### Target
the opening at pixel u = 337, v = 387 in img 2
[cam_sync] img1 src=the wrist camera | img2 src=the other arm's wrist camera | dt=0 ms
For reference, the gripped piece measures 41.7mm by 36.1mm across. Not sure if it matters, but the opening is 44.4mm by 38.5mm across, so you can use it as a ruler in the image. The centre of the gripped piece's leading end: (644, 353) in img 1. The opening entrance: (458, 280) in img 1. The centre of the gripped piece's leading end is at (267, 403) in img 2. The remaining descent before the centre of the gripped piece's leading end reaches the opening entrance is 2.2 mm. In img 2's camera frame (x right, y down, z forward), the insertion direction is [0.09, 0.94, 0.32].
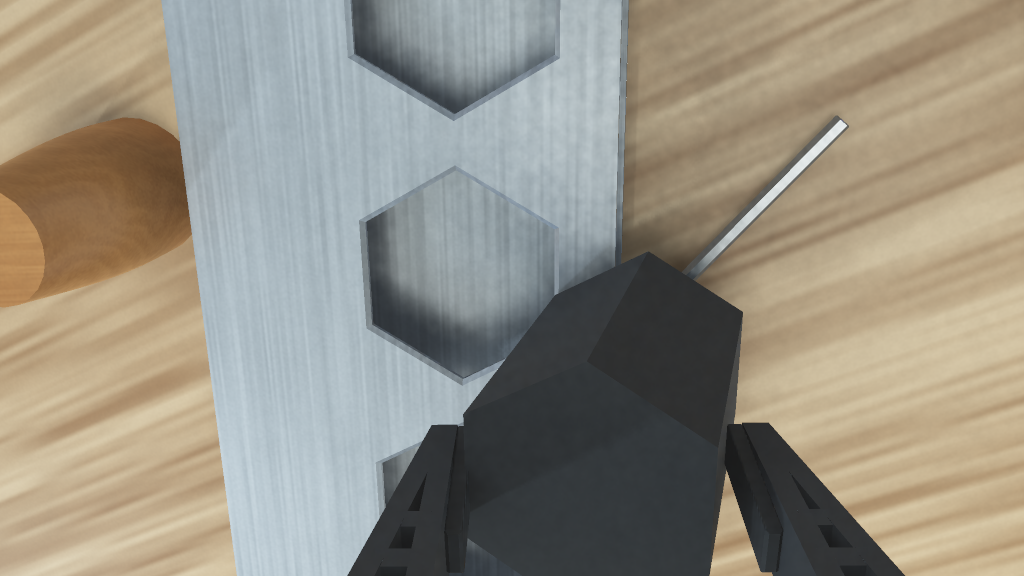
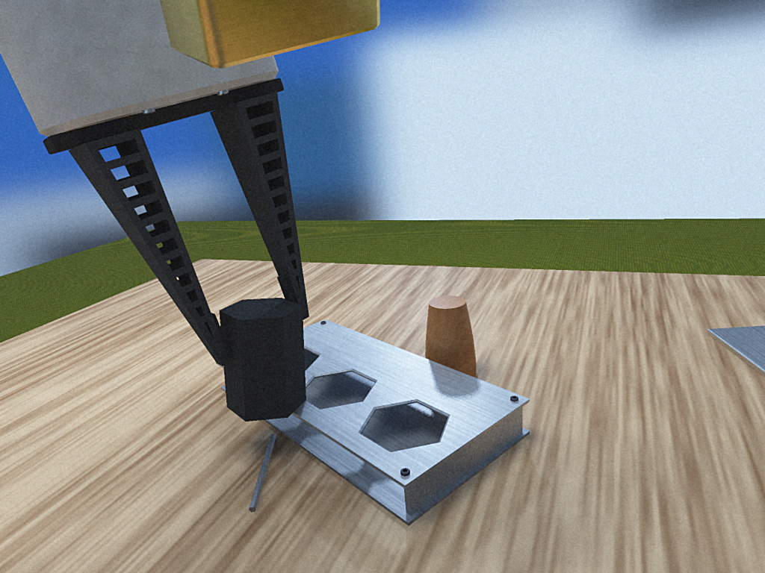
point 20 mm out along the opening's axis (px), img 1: (432, 315)
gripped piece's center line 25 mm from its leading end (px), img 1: (621, 408)
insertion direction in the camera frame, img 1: [0.19, -0.32, 0.93]
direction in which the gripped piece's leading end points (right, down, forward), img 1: [0.30, -0.31, 0.90]
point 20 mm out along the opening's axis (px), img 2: (333, 355)
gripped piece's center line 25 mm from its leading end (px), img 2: (264, 360)
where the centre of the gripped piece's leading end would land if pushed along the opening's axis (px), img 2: (267, 407)
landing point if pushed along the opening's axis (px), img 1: (644, 348)
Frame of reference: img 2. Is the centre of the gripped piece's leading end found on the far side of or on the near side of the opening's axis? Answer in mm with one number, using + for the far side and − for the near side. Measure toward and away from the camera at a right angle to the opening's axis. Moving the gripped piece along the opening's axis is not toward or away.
-7.4
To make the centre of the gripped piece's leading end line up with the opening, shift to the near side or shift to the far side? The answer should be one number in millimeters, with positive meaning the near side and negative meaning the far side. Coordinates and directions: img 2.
-7.4
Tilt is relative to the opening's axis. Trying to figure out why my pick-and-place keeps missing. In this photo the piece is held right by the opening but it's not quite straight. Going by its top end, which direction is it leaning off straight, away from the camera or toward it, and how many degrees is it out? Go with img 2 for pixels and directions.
Away from the camera, 2.8°
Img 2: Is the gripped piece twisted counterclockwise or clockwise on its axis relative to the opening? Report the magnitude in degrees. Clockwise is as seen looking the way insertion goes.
0.0°
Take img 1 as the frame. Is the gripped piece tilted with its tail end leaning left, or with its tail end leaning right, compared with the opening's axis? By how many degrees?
6.1° left
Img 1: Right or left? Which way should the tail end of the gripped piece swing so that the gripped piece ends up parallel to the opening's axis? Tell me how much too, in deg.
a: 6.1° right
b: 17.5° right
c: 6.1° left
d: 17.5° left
a
